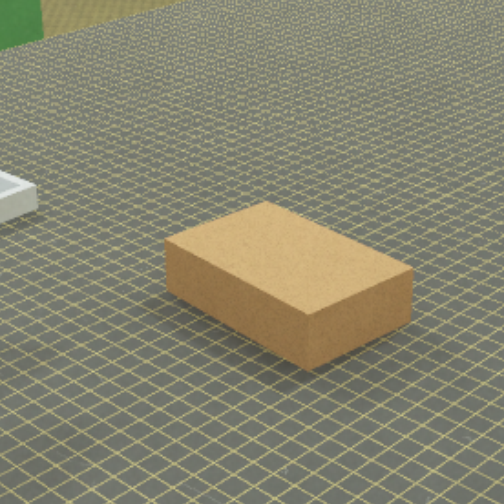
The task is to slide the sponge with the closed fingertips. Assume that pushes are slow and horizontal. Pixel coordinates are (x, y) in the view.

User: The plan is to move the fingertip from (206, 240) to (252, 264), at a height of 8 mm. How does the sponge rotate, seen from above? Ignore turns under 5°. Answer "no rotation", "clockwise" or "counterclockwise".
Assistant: no rotation
